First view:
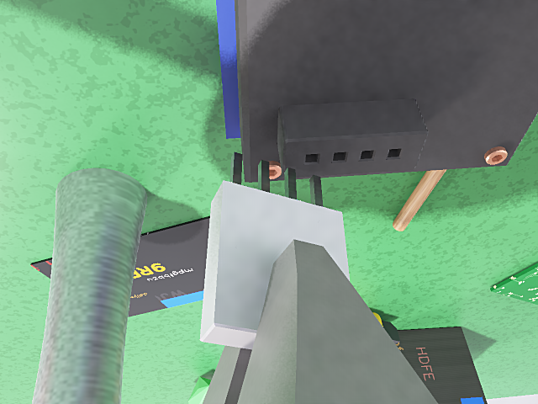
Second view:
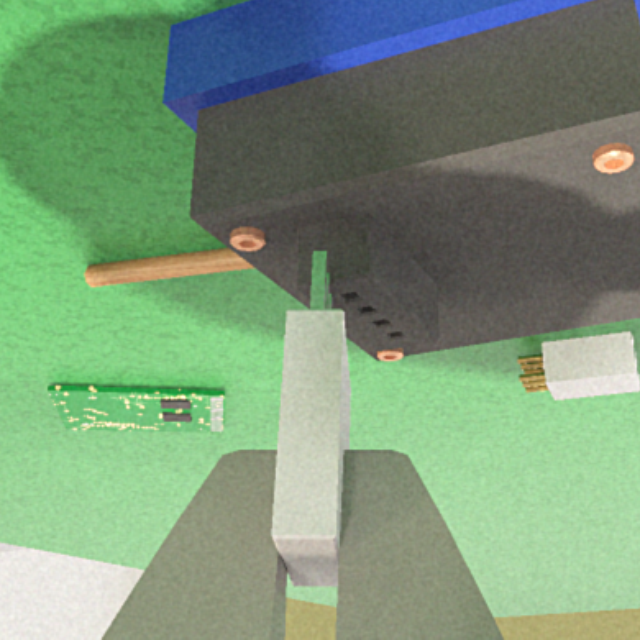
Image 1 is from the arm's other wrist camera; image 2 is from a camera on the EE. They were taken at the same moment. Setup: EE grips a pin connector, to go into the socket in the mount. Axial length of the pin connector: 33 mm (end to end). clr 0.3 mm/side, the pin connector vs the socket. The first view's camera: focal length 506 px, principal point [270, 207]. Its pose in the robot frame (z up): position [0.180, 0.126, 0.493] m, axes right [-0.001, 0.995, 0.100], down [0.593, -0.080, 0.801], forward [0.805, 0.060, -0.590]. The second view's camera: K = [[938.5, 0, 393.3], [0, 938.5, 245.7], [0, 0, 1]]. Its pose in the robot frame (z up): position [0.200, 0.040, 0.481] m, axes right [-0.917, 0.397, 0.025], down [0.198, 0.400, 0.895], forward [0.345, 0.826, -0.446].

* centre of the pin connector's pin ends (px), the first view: [277, 167]
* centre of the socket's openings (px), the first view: [353, 156]
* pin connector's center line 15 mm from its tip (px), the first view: [278, 237]
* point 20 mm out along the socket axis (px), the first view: [378, 251]
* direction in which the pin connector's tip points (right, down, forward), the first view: [0.00, -0.80, 0.60]
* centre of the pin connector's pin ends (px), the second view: [324, 286]
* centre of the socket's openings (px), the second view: [373, 317]
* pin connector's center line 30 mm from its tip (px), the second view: [313, 534]
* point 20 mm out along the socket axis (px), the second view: [375, 465]
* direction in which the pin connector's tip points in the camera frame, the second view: [0.00, -0.85, 0.53]
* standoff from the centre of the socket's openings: 0.9 mm
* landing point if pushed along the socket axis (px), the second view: [324, 279]
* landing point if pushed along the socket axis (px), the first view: [276, 163]
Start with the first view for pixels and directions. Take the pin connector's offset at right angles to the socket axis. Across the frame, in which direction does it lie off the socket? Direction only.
left
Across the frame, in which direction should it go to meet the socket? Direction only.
right
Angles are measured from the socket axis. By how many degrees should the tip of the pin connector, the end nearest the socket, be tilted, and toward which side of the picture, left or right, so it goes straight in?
5° to the left
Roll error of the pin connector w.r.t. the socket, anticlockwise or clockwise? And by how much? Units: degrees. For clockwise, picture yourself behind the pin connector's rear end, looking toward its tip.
clockwise, 22°
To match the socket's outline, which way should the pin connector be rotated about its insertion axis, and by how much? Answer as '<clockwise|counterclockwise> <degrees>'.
counterclockwise 22
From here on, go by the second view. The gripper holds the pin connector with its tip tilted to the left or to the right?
The tip is tilted to the right.
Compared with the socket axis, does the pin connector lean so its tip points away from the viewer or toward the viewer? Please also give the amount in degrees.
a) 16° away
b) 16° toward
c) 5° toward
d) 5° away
d
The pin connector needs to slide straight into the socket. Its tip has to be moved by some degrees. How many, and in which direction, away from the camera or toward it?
5 degrees, toward the camera.
